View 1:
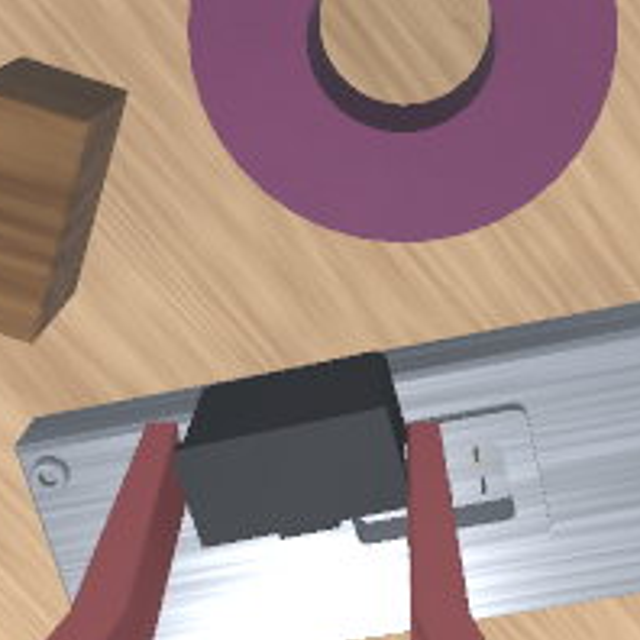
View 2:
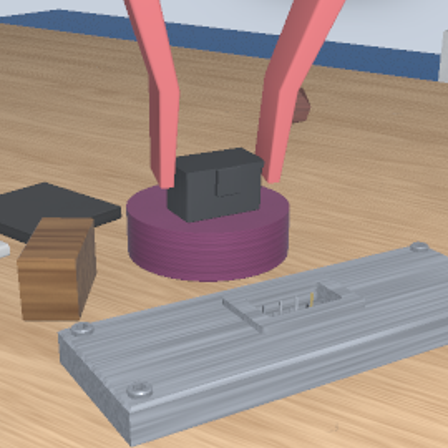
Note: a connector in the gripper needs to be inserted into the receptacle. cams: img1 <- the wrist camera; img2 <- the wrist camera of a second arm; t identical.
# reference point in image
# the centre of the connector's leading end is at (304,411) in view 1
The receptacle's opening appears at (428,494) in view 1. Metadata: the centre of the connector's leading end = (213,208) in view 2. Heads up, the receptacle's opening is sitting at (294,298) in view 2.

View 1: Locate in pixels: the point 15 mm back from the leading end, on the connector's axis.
(292,473)
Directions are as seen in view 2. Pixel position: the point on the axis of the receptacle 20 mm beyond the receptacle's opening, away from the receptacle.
(296,237)
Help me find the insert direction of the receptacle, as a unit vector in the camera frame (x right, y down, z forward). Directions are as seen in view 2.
[-0.02, 0.91, 0.41]
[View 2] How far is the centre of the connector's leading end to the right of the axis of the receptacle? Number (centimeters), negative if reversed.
-2.57
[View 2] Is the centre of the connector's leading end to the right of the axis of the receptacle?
No
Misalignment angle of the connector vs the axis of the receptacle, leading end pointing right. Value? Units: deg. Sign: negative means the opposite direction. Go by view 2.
-1.7
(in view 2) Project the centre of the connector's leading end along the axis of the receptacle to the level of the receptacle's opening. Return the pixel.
(213,271)
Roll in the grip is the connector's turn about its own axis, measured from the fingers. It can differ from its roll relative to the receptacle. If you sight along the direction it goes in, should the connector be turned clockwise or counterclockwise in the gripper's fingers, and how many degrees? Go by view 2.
Clockwise, 14.0 degrees
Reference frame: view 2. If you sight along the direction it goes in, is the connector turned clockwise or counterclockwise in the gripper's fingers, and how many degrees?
Counterclockwise, 14.0 degrees
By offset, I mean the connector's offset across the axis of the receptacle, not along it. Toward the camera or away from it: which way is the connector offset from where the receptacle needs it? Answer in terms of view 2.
Away
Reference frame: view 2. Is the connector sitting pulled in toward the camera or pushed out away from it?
Pushed out away from the camera, 19.6 mm.
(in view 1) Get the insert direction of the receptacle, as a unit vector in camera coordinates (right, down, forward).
[0.04, -0.27, 0.96]
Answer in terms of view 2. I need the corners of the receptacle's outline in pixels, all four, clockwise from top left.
(243,298), (316,280), (343,297), (269,317)
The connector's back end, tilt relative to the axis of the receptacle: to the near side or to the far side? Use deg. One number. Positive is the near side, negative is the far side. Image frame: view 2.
+1.9
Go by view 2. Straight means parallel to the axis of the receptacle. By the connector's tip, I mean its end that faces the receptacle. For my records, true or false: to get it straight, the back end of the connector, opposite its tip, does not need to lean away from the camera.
False
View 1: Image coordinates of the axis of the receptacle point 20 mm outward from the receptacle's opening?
(427,571)
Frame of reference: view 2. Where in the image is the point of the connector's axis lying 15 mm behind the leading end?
(214,163)
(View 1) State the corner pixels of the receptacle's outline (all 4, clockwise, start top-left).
(339,470), (499,441), (517,518), (359,546)
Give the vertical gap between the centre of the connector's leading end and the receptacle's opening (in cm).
2.17 cm
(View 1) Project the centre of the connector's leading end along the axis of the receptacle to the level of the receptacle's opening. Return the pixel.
(320,344)
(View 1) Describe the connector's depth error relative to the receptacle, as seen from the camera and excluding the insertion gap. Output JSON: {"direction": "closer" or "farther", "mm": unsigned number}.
{"direction": "closer", "mm": 25.2}
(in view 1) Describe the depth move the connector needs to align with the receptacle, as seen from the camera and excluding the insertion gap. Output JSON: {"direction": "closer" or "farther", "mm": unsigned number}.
{"direction": "farther", "mm": 25.2}
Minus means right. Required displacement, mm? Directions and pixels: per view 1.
-20.3 mm
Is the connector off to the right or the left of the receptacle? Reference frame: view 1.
It's off to the left.
